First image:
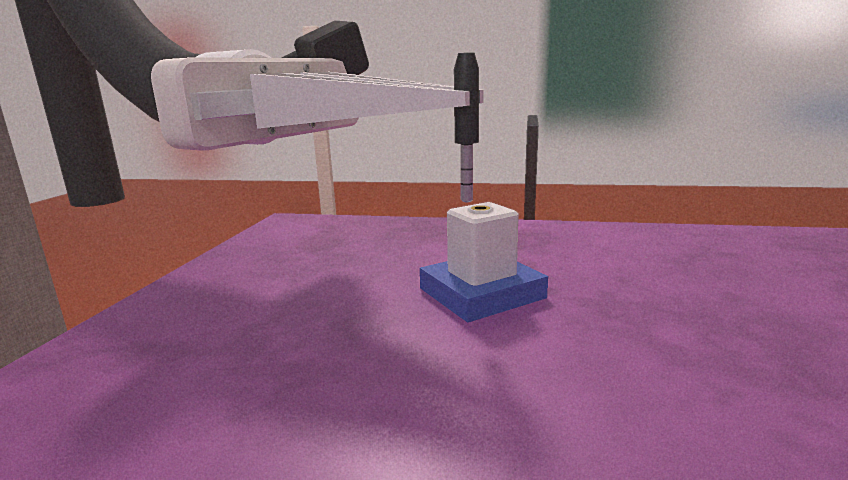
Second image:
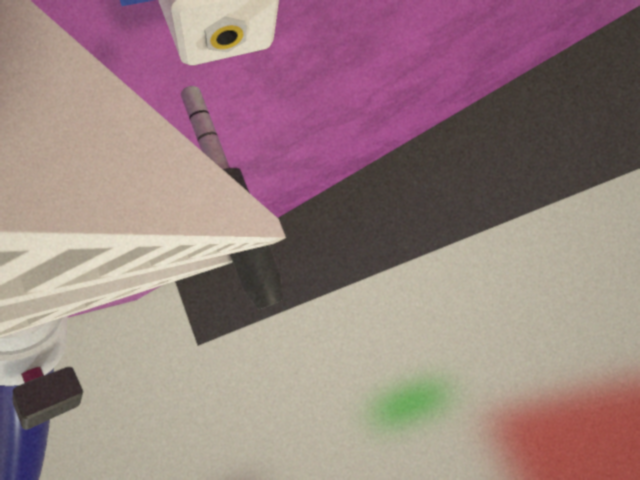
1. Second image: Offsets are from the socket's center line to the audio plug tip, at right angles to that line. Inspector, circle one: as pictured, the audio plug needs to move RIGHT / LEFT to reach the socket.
Right

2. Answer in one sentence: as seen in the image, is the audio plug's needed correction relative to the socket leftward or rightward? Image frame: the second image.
Its needed correction is rightward.

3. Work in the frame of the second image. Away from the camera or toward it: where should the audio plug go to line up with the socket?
Toward it
